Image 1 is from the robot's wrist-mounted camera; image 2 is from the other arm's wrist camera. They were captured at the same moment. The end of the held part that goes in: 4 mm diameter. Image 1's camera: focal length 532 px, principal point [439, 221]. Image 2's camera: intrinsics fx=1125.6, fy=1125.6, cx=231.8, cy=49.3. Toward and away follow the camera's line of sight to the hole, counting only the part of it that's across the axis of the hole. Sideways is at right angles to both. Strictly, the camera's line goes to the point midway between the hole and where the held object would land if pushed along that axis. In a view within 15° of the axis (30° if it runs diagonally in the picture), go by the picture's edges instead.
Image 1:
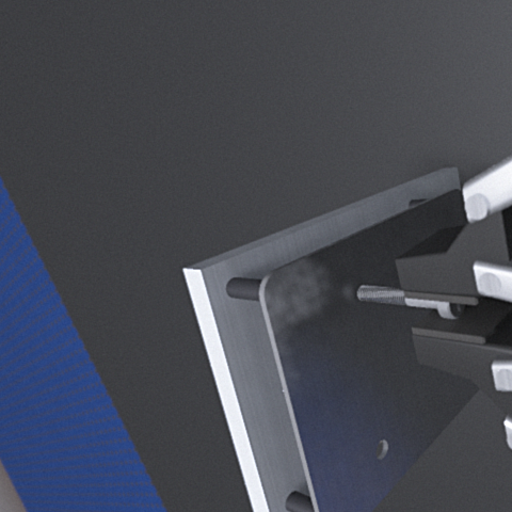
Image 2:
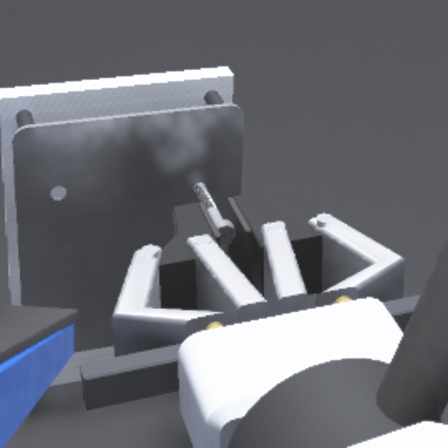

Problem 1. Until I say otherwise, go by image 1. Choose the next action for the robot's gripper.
Move the held part 37.3 mm down in the image and 23.7 mm farther from the camera. Then slide it straight in.
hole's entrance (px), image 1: [381, 449]
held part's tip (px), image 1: [362, 292]
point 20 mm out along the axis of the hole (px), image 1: [444, 468]
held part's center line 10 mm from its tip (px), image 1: [393, 295]
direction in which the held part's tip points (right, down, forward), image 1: [-0.83, 0.00, 0.56]
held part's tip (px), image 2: [199, 187]
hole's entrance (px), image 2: [58, 193]
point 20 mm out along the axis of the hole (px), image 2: [68, 228]
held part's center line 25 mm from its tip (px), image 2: [221, 230]
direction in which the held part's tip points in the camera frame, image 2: [-0.28, -0.39, 0.87]
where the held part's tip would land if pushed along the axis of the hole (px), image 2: [198, 185]
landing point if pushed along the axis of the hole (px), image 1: [358, 292]
